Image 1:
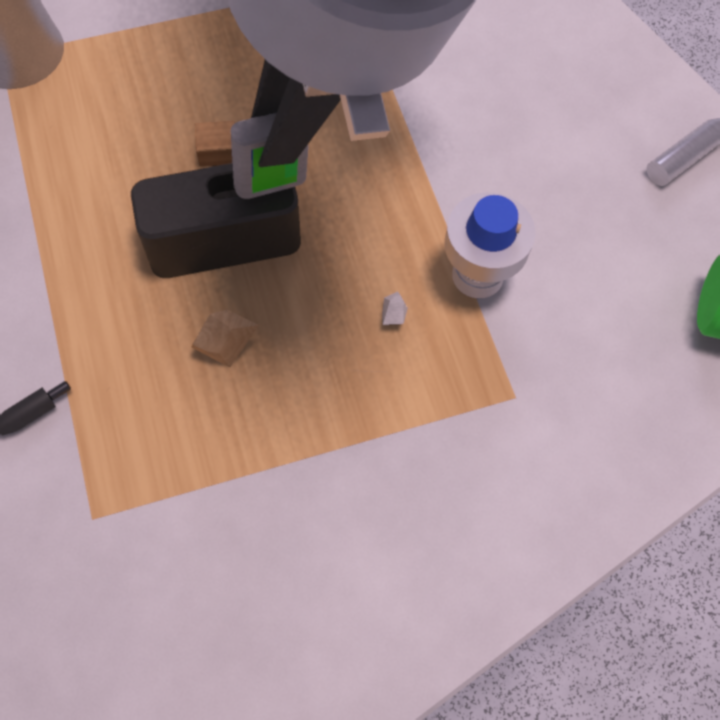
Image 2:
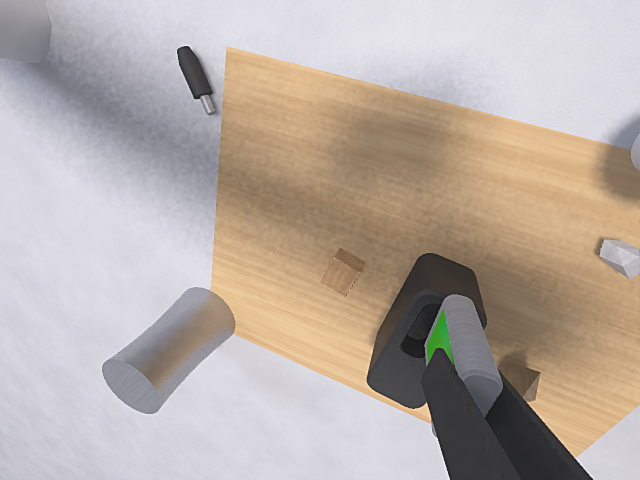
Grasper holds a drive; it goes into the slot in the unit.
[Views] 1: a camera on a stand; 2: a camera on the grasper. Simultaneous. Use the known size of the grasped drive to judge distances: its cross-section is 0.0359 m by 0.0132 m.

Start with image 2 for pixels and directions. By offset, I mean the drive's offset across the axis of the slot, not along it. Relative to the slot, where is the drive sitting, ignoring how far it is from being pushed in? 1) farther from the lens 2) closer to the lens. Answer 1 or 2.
2

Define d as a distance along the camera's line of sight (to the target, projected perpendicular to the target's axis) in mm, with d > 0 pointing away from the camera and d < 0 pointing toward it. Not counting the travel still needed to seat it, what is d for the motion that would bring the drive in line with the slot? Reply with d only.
8.7

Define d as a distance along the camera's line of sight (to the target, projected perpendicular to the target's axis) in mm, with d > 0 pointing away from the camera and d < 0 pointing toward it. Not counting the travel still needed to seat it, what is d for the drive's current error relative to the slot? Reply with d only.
-8.7

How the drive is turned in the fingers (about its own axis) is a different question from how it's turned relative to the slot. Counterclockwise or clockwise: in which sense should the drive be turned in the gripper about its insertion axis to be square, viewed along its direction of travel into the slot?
Clockwise

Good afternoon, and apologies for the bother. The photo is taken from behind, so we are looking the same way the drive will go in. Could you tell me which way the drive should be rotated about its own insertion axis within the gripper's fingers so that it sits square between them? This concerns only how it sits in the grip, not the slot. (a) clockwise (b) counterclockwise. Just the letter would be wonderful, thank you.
a

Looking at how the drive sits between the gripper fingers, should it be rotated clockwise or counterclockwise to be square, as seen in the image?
Clockwise

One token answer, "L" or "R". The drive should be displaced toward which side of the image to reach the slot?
L

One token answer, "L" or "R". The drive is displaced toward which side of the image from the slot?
R

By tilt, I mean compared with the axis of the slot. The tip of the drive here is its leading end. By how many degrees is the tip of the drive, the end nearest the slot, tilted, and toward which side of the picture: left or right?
4.2° to the left

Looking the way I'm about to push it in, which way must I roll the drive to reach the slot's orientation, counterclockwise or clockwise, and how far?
Clockwise, 7.0°.

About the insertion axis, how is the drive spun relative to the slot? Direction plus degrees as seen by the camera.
CCW 7.0°
